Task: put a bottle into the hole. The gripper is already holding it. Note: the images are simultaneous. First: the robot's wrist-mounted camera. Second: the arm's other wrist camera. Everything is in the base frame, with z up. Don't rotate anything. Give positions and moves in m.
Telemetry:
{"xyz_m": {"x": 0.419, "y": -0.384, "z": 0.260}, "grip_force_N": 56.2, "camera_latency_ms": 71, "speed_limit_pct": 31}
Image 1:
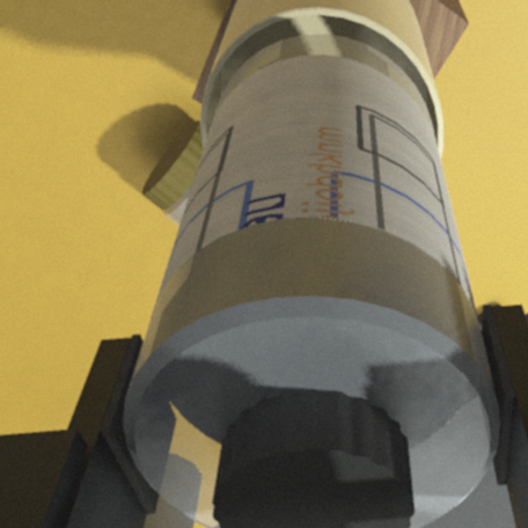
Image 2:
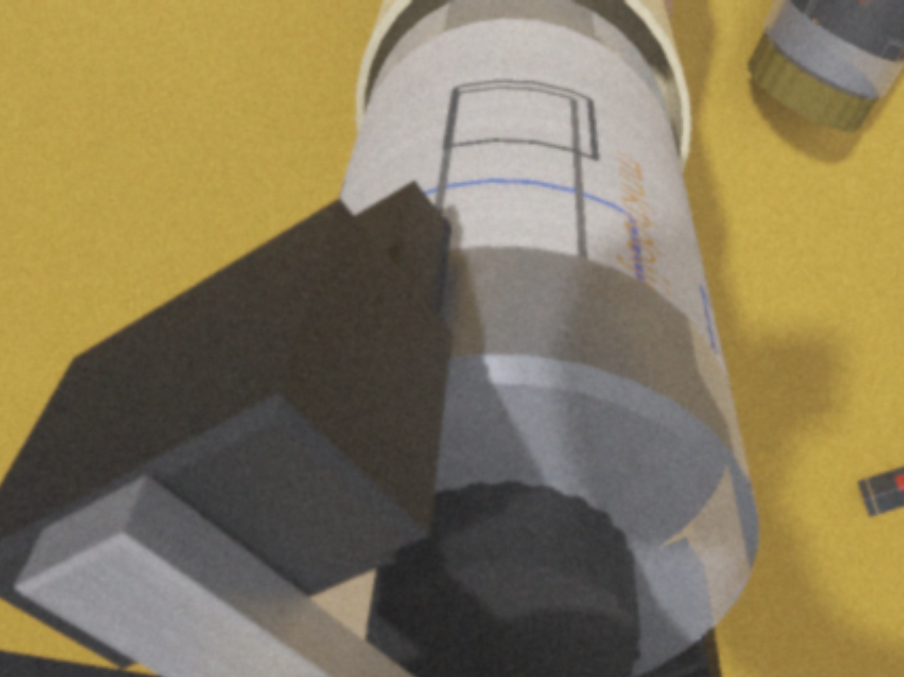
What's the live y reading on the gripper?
-0.384 m
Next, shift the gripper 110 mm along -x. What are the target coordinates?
{"x": 0.309, "y": -0.384, "z": 0.260}
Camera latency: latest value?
71 ms
